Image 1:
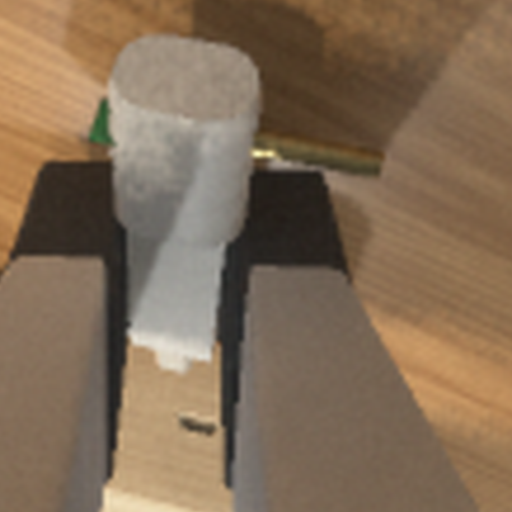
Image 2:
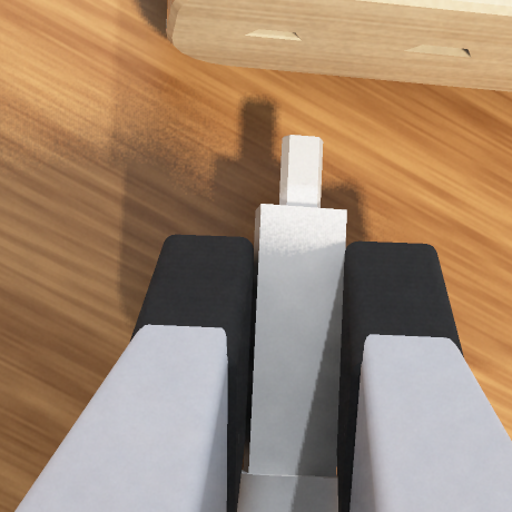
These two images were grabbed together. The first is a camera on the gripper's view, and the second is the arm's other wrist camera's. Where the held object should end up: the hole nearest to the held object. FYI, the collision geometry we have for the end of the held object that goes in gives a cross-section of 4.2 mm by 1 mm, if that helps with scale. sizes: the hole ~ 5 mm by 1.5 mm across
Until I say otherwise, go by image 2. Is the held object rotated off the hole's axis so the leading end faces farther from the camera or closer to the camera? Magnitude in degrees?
0 degrees
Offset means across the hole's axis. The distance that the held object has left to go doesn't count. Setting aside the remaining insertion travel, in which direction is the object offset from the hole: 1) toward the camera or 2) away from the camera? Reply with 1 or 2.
2
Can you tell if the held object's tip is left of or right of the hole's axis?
Right
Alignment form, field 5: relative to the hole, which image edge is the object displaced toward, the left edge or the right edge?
Right edge
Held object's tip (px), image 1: (173, 365)
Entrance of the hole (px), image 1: (198, 424)
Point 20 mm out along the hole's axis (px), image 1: (205, 353)
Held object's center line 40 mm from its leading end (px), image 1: (181, 157)
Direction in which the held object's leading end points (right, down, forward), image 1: [0.04, 0.49, 0.87]
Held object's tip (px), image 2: (303, 137)
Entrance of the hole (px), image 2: (275, 34)
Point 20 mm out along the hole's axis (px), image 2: (266, 238)
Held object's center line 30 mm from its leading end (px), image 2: (290, 441)
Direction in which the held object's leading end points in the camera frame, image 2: [0.05, -0.99, 0.09]
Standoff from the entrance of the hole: 9.2 mm
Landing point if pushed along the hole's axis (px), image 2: (307, 47)
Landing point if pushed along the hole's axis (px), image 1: (171, 397)
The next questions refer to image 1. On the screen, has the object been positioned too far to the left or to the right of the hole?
It has been positioned too far to the left.
